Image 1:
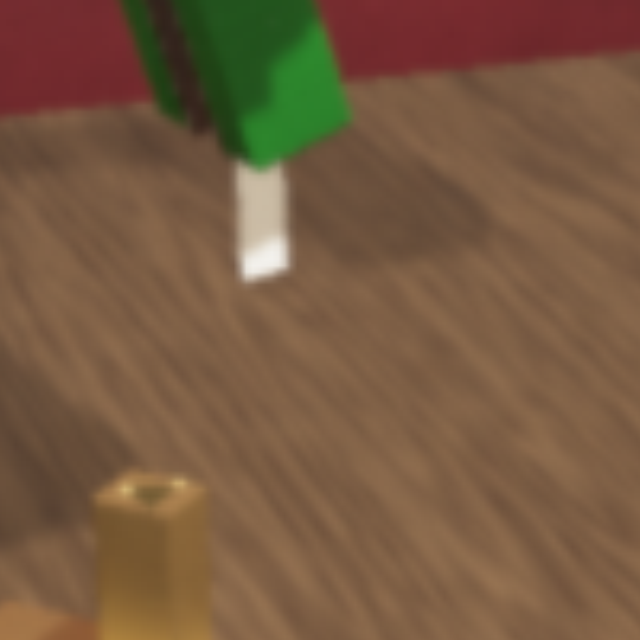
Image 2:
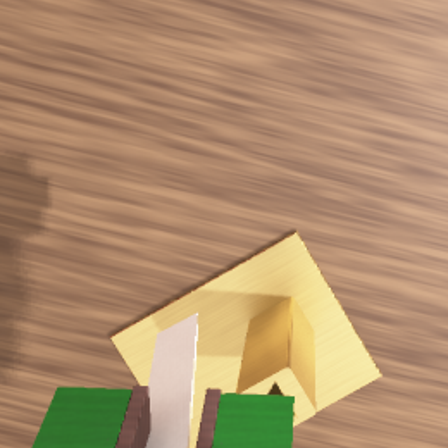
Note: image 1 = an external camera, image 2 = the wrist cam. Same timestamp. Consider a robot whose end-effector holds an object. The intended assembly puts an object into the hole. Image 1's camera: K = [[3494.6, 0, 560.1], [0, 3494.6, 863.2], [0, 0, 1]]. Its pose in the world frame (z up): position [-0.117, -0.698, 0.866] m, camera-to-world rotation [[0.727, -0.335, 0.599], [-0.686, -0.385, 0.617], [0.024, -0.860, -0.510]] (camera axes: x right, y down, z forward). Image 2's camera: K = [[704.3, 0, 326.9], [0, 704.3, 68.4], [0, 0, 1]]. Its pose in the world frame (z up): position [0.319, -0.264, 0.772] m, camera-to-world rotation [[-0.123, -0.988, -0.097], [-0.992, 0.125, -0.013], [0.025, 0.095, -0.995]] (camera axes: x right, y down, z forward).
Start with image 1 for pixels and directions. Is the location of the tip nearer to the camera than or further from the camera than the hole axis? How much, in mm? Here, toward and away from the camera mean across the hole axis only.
Further, 31.3 mm
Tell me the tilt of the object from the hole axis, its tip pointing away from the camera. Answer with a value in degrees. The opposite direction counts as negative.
8.4
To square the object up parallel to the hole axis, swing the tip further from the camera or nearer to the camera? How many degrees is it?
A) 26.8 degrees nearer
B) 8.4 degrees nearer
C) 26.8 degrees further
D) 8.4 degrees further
B
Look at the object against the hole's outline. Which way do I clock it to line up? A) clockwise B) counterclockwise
B
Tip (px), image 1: [257, 269]
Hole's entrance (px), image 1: [150, 493]
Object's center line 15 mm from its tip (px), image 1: [254, 195]
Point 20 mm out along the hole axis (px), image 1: [146, 387]
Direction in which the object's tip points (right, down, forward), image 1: [-0.02, 0.78, 0.63]
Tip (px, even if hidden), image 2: [184, 331]
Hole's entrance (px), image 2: [275, 405]
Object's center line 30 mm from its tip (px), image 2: [172, 435]
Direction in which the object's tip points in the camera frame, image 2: [-0.14, -0.19, 0.97]
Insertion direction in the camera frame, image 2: [-0.02, -0.09, 1.00]
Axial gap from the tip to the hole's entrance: 29.3 mm
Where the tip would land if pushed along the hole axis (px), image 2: [205, 275]
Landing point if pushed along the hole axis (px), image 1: [260, 419]
